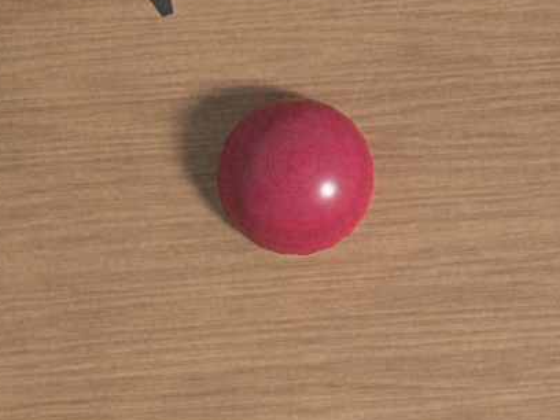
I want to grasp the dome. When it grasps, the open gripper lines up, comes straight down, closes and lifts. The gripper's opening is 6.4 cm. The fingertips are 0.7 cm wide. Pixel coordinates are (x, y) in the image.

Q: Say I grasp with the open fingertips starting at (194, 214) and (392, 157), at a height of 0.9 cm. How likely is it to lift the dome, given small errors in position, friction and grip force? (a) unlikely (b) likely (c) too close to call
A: c
